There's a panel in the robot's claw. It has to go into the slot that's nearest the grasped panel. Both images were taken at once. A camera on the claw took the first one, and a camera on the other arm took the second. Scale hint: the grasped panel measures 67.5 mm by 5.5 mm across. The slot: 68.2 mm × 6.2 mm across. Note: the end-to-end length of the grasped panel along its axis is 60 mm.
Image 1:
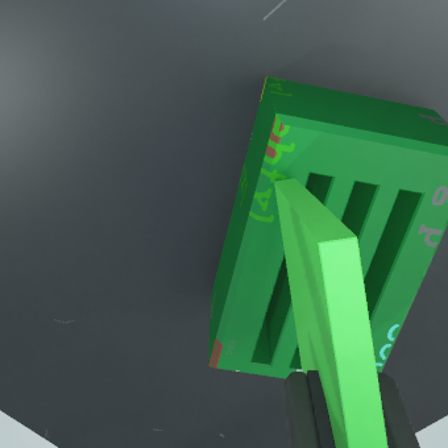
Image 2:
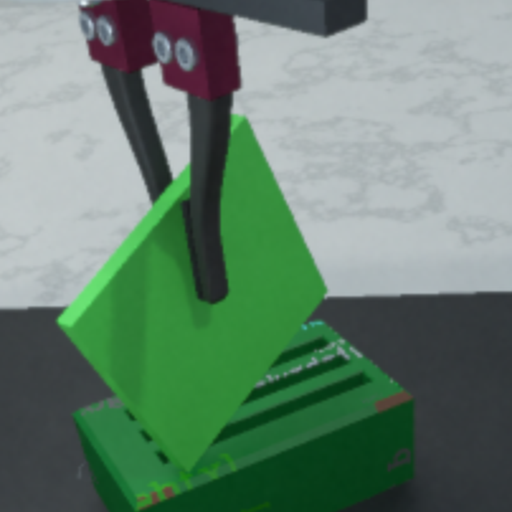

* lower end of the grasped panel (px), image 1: (303, 307)
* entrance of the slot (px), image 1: (288, 278)
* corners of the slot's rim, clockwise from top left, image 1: (310, 173), (333, 178), (270, 366), (251, 363)
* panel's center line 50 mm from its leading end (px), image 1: (354, 431)
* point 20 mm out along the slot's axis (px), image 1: (298, 333)
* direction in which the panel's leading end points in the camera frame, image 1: [0.00, -0.01, 1.00]
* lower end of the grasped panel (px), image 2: (253, 377)
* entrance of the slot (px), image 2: (266, 415)
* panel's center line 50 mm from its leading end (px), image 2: (172, 247)
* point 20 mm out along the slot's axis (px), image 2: (259, 356)
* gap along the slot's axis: 12.6 mm
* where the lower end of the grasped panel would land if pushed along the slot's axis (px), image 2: (258, 414)
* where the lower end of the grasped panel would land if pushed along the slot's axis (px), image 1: (296, 274)

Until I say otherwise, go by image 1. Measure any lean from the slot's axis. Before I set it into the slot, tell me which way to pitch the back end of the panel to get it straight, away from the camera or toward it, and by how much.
Away from the camera by 21°

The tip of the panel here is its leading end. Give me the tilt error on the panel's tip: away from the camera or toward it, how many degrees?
Away from the camera, 21°

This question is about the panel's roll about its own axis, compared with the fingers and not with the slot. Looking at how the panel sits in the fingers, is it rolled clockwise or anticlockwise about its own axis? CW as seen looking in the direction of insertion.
anticlockwise

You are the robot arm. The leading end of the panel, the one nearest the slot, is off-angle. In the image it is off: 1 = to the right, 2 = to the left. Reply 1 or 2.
2

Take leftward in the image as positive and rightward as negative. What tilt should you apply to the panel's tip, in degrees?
-4°

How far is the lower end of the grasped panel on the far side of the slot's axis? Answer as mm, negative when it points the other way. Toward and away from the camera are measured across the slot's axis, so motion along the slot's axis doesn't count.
-0.9

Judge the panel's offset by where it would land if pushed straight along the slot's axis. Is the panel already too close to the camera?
Yes

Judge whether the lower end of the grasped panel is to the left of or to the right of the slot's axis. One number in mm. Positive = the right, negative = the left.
2.5

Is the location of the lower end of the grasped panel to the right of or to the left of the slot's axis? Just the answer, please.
right

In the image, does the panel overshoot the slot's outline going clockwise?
No.

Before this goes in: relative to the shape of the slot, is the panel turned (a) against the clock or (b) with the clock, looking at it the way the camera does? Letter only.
a
